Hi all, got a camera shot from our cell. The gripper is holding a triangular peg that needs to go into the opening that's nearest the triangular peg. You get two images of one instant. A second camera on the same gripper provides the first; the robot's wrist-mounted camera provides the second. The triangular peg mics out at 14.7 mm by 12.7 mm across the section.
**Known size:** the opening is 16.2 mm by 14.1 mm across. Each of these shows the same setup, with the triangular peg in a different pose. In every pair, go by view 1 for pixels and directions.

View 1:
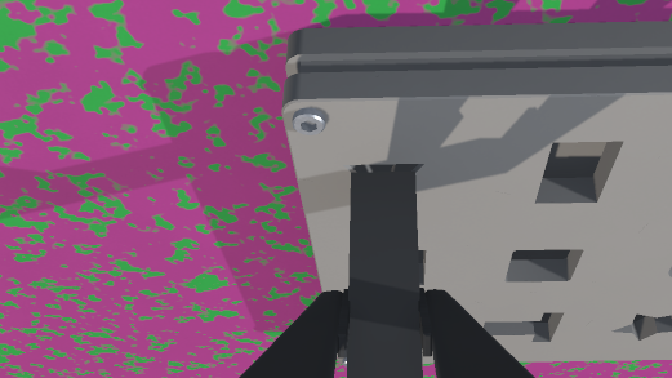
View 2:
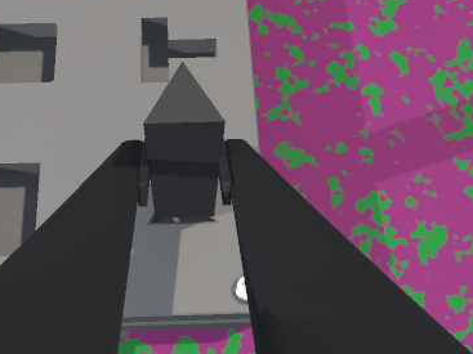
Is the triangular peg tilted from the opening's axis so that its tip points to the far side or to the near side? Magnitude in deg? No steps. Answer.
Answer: 0°
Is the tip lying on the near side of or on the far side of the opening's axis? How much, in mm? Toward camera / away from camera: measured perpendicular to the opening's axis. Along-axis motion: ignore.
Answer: 0.2 mm to the far side

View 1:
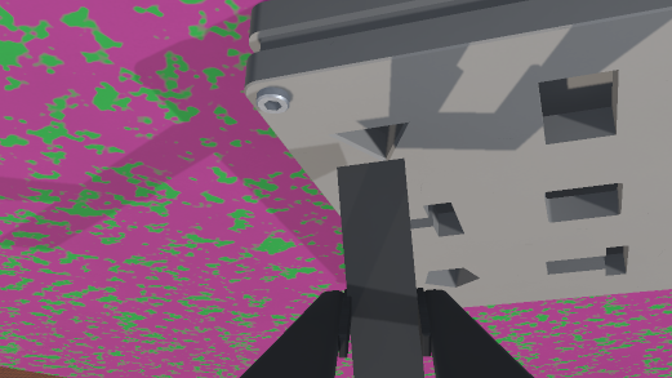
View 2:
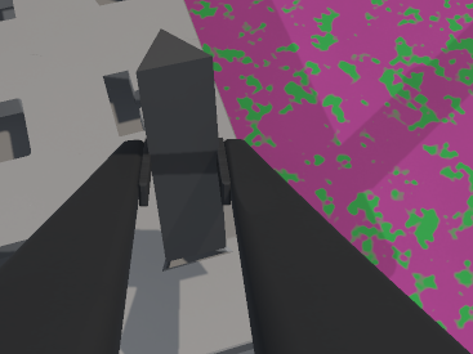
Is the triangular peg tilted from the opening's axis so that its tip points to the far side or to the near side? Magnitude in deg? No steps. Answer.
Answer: 17° to the near side
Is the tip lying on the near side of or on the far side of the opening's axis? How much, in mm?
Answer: 3.1 mm to the near side
